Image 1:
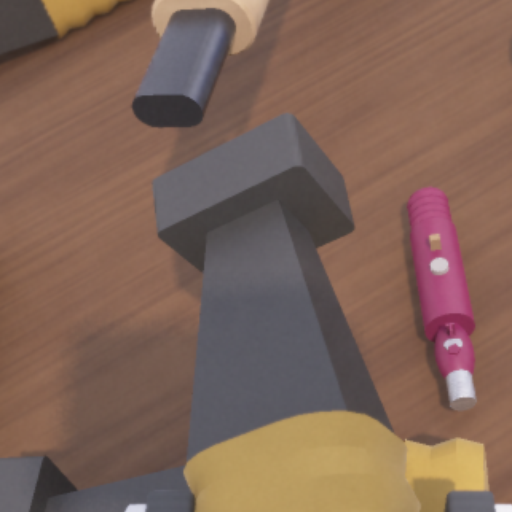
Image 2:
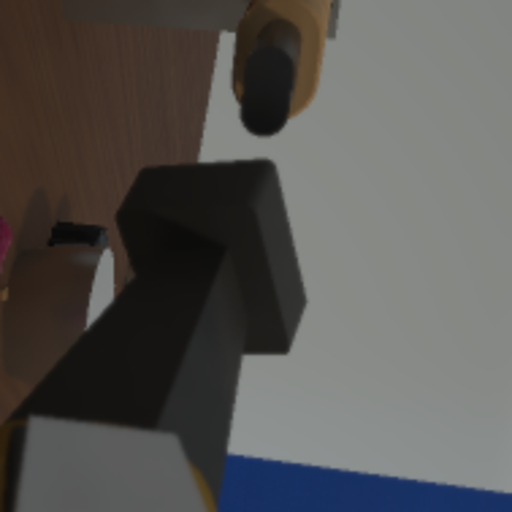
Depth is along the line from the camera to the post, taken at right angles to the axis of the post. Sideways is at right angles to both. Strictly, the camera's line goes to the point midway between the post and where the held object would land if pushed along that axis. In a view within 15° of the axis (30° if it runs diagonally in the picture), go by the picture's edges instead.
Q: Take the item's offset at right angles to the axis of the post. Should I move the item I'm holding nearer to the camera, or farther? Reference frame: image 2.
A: I should move it nearer.
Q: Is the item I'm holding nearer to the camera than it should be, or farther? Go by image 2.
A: It's farther than it should be.
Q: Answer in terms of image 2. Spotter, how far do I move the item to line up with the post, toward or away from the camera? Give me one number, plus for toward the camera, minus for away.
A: +16.8 mm
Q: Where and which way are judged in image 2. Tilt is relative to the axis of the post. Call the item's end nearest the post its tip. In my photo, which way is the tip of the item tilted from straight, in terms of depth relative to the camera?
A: Toward the camera
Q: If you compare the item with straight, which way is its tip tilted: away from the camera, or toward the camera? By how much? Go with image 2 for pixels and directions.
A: Toward the camera, 21 degrees
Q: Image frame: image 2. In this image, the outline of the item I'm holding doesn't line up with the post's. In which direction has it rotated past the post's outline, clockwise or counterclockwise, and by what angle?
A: Counterclockwise, 15°.
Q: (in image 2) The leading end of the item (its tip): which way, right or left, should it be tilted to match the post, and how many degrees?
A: Left, 4°
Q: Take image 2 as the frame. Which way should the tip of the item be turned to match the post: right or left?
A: Left
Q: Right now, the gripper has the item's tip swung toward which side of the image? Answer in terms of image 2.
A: Right
